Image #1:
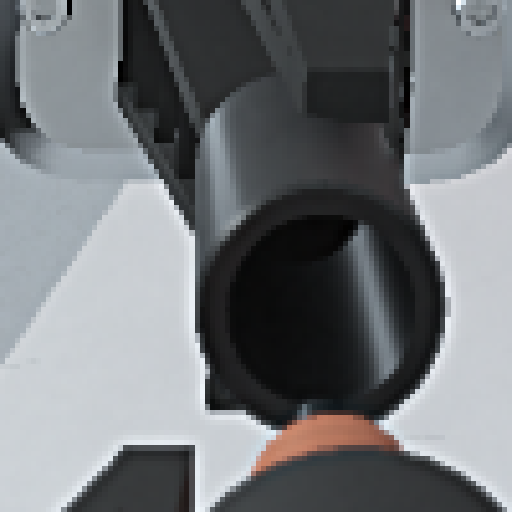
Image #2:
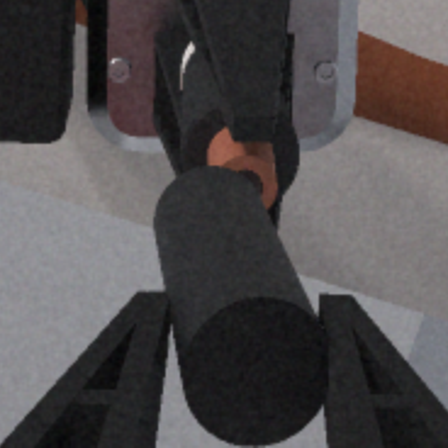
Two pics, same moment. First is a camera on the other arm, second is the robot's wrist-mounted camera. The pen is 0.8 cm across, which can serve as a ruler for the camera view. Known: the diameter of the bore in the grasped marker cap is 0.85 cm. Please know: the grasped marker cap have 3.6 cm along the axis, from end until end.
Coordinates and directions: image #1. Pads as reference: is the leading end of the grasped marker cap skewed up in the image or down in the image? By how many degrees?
Up, 8°
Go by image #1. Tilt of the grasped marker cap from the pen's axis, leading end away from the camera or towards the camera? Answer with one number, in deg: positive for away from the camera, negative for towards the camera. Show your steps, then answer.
Leading end at [321, 310]
30 mm back along its center line: [296, 189]
If it were straight, that would be at [294, 143]
The difference has a component of 45.8 px away from the camera
At about 17.7 px/mm, that's 45.8 / 17.7 = 2.6 mm
Its tail end leans asin(2.6 / 30) = 5° that way, so its leading end points towards the camera
Final answer: -5
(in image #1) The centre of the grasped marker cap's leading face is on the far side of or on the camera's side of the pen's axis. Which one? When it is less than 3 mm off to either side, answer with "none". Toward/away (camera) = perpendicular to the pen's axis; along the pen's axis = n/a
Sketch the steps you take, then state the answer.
Image #1: leading end at [321, 310], pen at [321, 425]
Image #2: leading end at [209, 219], pen at [248, 210]
Let g be the gap along the axis, d the offset away from image #1's camera, and s the offset to the right in image #1
s ≈ 0.8 mm
In image #1 it looks 4.9 mm out along the axis: 0.34 g - 0.94 d + 0.01 s = 4.9
In image #2 it looks 0.2 mm out along the axis: 0.3 g + 0.32 d + 0.9 s = 0.2
Solving: g = 2.8 mm, d = -4.2 mm
Final answer: Camera's side
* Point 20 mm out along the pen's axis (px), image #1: [301, 287]
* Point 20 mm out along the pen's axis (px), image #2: [258, 278]
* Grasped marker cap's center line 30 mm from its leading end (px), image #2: [247, 338]
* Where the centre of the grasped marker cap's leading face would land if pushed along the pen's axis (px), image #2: [208, 211]
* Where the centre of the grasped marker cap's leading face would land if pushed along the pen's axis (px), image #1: [324, 331]
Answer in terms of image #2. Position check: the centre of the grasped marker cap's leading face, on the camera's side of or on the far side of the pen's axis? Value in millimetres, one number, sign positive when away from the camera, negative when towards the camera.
-0.5
